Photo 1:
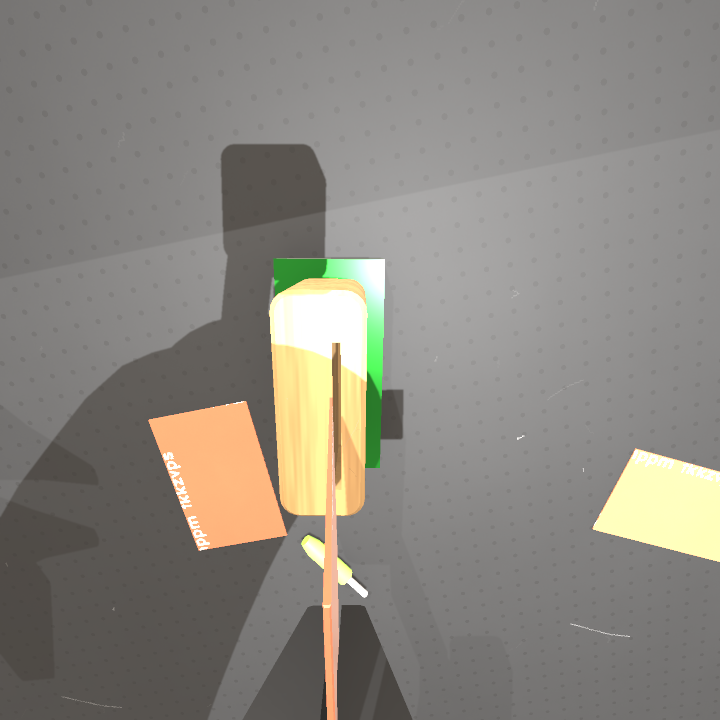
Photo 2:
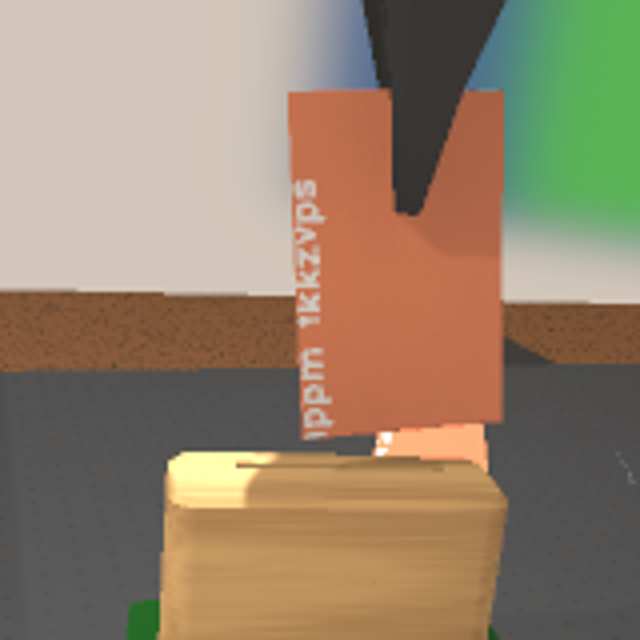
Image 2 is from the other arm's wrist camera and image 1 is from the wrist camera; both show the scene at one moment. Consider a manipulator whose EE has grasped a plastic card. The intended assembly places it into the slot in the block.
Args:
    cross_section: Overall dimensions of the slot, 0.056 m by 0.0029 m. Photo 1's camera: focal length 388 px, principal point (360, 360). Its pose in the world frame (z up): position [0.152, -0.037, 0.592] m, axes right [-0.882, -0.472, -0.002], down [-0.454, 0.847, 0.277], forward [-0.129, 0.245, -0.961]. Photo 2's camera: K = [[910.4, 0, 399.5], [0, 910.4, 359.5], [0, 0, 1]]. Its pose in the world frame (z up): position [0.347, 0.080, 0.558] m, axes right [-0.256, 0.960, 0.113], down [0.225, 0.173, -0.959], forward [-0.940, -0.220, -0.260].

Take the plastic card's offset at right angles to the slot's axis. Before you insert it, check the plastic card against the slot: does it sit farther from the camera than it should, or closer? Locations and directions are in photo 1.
Farther
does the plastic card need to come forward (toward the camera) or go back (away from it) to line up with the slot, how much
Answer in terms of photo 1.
forward, 15.0 mm
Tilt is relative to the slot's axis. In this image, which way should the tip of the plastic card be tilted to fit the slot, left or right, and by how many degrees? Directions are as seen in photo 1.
Right, 3.1 degrees
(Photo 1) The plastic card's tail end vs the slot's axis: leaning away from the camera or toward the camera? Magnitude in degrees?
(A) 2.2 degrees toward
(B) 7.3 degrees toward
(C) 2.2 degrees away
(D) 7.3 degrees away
B
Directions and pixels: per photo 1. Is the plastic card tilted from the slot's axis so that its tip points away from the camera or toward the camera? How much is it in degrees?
Away, 7.3 degrees
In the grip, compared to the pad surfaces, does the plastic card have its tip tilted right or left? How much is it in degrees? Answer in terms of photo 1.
Left, 4.2 degrees
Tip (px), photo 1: (333, 475)
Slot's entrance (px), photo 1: (336, 420)
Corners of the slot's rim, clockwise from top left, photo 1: (331, 342), (340, 342), (341, 489), (333, 489)
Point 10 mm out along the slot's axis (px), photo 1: (335, 433)
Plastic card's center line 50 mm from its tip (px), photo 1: (334, 585)
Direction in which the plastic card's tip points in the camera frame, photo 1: [-0.07, -0.16, 0.98]
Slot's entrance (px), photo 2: (343, 467)
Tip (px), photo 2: (404, 430)
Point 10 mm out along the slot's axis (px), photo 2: (347, 431)
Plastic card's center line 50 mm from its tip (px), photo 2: (400, 239)
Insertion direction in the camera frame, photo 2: [-0.11, 0.96, 0.26]
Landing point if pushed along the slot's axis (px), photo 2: (399, 469)
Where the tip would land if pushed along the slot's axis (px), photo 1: (335, 458)
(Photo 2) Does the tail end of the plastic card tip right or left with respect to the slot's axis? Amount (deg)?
Left, 7.6 degrees
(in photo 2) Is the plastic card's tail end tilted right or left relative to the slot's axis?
Left
